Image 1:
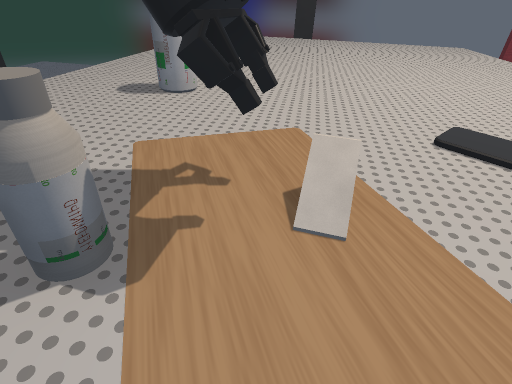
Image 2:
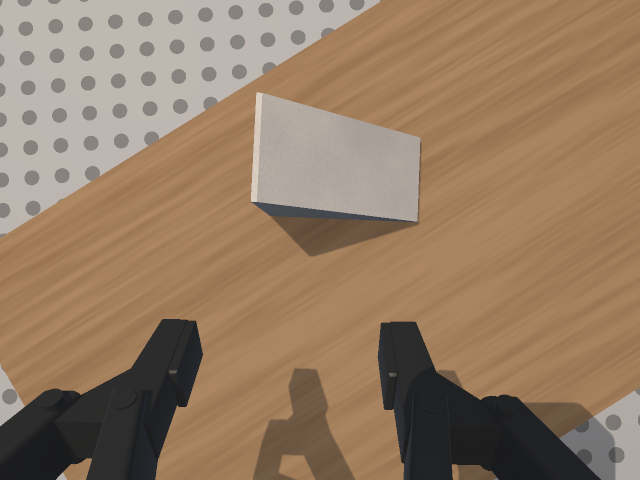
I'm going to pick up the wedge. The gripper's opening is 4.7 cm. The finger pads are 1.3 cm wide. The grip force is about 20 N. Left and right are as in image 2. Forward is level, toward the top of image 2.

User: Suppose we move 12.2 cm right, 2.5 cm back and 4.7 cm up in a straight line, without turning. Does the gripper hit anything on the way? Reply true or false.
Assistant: false
